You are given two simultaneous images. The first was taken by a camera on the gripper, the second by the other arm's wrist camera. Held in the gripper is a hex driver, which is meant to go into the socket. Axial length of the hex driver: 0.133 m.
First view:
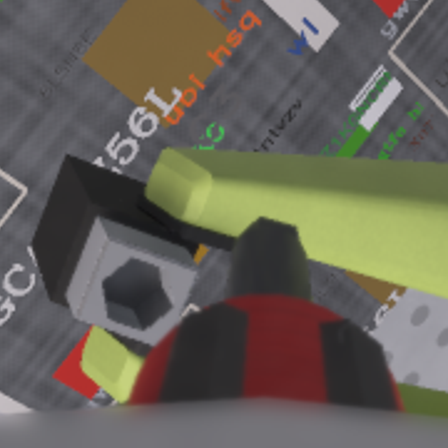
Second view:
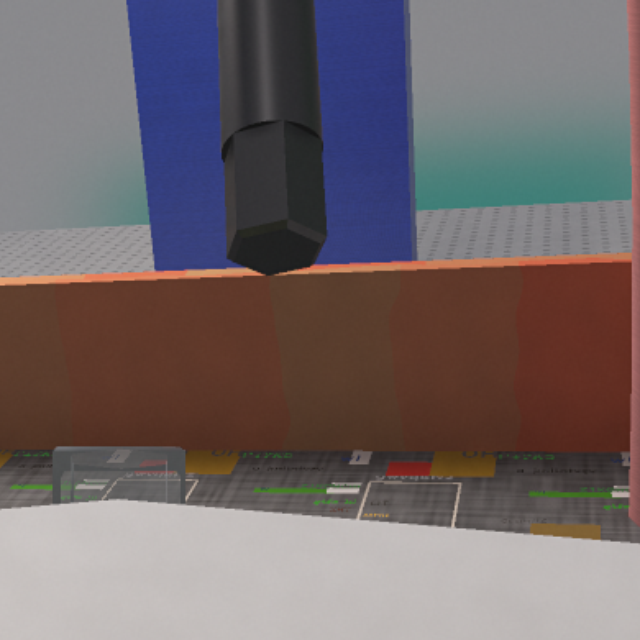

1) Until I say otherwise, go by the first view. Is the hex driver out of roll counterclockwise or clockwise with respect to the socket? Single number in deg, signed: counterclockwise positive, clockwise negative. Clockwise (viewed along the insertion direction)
7
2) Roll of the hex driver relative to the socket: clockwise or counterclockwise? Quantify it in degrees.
counterclockwise, 7°
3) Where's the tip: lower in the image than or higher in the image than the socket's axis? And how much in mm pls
higher, 8.4 mm
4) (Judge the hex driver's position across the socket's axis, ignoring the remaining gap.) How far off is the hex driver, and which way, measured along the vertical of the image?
8.4 mm toward the top
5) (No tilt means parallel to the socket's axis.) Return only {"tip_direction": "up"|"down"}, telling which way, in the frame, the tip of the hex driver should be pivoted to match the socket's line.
{"tip_direction": "up"}
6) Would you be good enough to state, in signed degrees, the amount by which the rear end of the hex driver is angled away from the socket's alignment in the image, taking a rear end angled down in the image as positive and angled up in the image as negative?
-5°
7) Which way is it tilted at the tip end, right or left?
right
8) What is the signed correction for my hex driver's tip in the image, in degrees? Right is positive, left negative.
-11°
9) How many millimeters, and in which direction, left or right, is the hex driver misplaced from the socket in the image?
13.2 mm, right
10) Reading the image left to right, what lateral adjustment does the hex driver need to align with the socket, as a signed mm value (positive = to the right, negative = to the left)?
-13.2 mm
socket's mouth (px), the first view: [138, 294]
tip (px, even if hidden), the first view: [269, 251]
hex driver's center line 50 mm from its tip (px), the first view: [267, 340]
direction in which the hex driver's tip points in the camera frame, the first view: [-0.01, -0.23, 0.97]
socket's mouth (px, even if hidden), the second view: [119, 459]
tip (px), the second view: [276, 253]
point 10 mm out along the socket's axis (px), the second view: [120, 348]
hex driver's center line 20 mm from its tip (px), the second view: [267, 57]
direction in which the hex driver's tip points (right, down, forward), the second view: [-0.01, 0.93, -0.38]
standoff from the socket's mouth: 15.7 mm
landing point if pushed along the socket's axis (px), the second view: [279, 439]
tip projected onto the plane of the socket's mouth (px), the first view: [244, 221]
